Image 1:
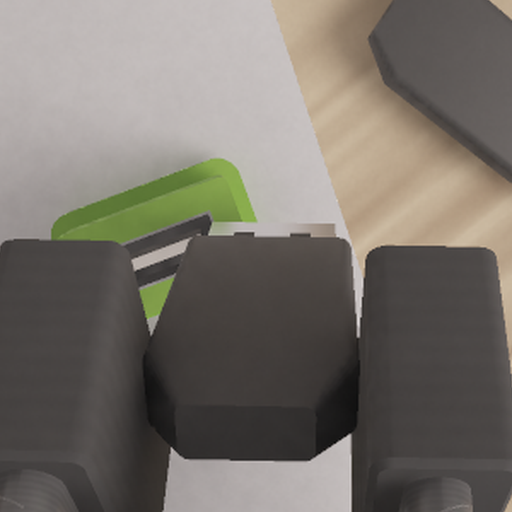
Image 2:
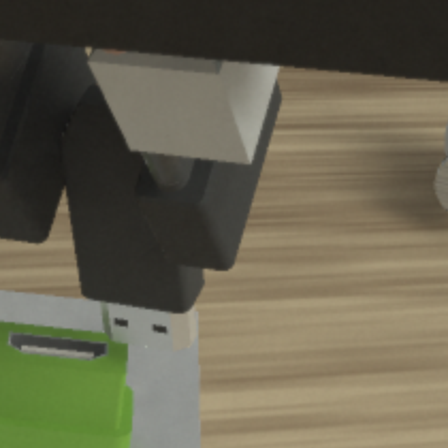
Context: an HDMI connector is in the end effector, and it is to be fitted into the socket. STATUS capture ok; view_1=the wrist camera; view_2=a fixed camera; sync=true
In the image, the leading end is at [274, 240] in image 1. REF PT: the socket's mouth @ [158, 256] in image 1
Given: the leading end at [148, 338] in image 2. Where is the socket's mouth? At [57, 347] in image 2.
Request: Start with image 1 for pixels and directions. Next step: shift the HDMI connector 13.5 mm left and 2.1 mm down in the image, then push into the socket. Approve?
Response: No. Swing the HDMI connector's rear end 8° right and 14° up in the image, pivoting on its leading end. Roll it 20° counterclockwise, as seen from its rear end. Then make that move, and guide it straight in.

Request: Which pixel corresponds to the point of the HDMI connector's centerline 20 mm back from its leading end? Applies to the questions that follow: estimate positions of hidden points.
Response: [263, 313]

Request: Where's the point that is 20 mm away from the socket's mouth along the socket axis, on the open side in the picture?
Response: [148, 281]

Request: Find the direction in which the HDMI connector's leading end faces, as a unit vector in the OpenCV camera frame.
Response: [0.02, -0.52, 0.86]

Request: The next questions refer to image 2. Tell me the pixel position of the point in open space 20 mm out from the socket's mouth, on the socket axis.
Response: [70, 228]

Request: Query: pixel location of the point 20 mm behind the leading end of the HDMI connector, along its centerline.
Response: [135, 229]

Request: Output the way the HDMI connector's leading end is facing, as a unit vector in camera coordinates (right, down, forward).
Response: [0.14, 0.68, 0.72]

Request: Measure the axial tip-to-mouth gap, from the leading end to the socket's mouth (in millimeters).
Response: 4.7

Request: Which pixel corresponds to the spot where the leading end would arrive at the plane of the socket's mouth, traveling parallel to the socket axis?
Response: [144, 364]

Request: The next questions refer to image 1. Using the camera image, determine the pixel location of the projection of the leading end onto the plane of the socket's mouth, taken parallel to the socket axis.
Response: [271, 236]
